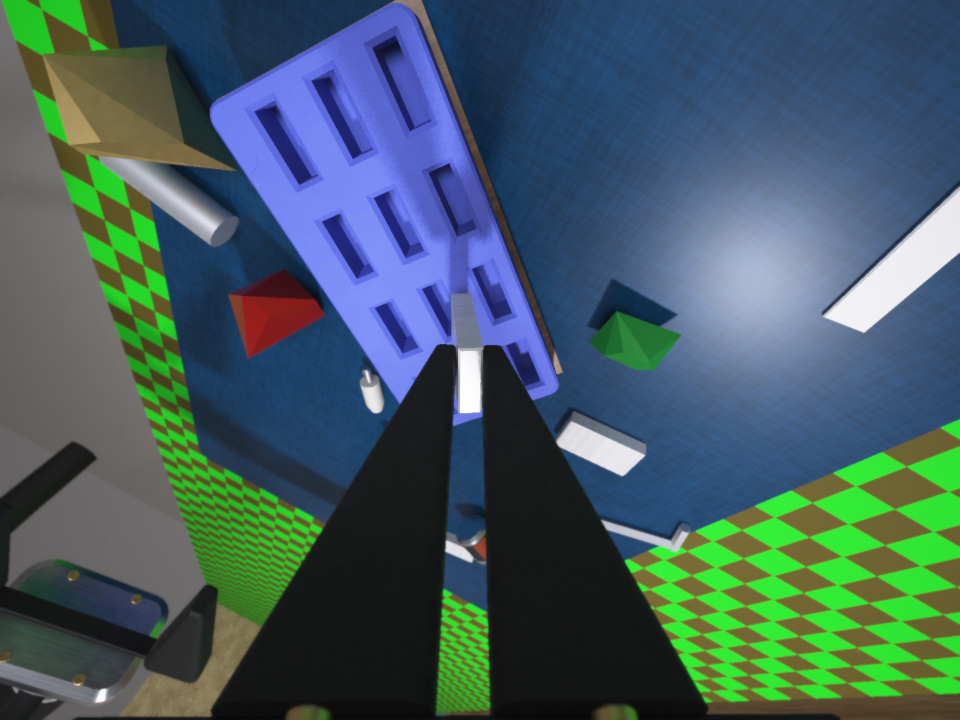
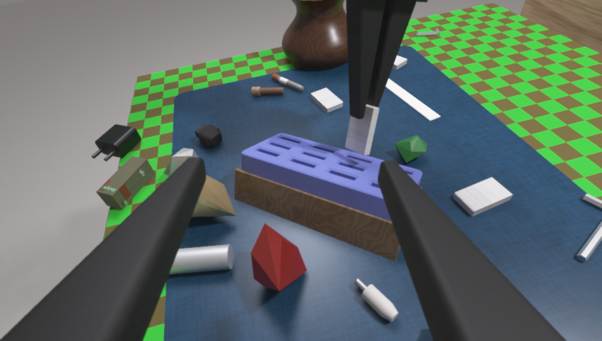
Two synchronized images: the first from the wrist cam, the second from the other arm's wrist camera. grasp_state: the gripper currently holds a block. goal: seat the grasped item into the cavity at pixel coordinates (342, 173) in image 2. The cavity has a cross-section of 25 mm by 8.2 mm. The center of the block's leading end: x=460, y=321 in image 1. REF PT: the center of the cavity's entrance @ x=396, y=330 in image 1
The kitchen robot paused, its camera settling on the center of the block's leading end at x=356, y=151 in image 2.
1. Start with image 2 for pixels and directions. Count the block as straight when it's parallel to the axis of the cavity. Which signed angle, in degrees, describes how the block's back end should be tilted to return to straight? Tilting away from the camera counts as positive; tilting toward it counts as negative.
-6°
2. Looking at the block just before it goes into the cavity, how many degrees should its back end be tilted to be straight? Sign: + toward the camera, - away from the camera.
+6°
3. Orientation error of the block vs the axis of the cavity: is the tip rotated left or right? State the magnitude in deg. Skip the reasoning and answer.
2° left
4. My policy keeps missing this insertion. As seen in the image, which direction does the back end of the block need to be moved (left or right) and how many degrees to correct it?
Left, 2 degrees
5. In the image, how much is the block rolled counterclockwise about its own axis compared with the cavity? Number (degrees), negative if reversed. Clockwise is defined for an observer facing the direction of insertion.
-24
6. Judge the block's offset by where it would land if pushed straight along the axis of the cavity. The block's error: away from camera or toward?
Away from the camera.
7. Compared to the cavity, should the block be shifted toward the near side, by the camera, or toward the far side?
Toward the near side, 28 mm.
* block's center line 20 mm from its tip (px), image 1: x=464, y=346
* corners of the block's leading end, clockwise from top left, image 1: x=452, y=294, x=468, y=294, x=468, y=346, x=453, y=346
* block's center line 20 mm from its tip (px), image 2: x=360, y=130
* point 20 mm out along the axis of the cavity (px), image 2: x=345, y=152
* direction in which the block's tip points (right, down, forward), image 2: [-0.13, 0.93, 0.35]
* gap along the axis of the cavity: 12 mm
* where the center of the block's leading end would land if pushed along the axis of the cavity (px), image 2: x=354, y=162
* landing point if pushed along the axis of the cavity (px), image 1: x=461, y=308
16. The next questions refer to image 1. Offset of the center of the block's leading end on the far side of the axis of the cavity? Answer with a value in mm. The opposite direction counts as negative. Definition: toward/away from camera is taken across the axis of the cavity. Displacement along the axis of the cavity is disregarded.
-16
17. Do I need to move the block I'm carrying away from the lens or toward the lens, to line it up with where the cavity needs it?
I need to move it away from the lens.
